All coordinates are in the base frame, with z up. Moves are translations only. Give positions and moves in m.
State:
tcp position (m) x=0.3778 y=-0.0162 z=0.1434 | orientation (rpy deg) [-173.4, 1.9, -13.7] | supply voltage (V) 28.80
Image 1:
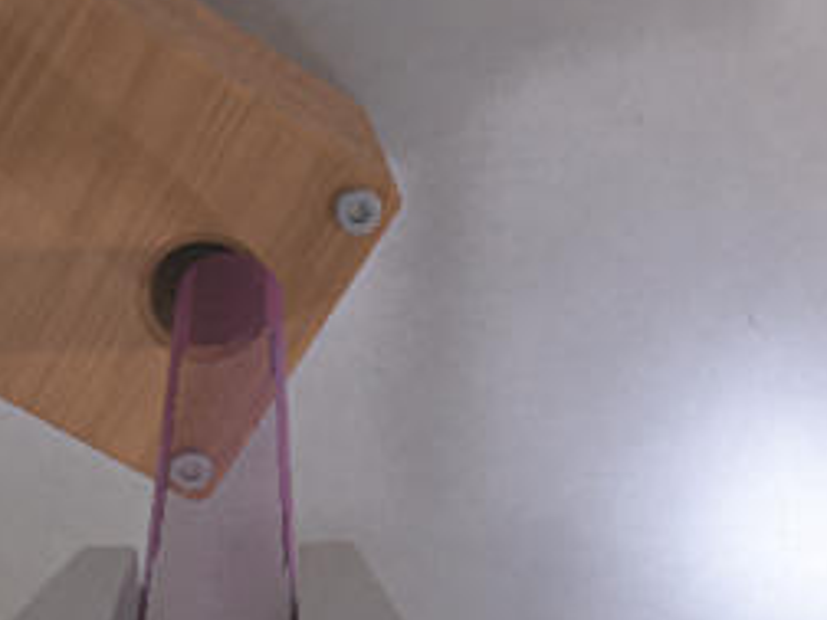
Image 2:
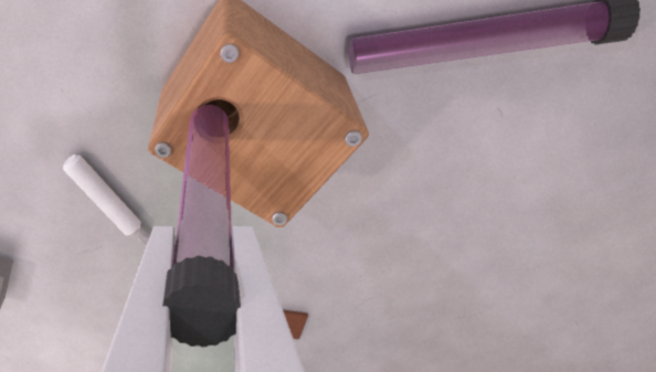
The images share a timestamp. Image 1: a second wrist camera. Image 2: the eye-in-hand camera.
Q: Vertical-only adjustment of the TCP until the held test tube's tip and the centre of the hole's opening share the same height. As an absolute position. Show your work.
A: Now at x=0.3778 y=-0.0162 z=0.1434
Move by x=0.0000 y=0.0000 z=-0.0017
x: 0.3778 + 0.0000 = 0.3778
y: -0.0162 + 0.0000 = -0.0162
z: 0.1434 - 0.0017 = 0.1417
Answer: x=0.3778 y=-0.0162 z=0.1417
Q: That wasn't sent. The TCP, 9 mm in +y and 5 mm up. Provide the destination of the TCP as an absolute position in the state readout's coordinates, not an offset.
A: x=0.3778 y=-0.0072 z=0.1484
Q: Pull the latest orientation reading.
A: [-173.4, 1.9, -13.7]
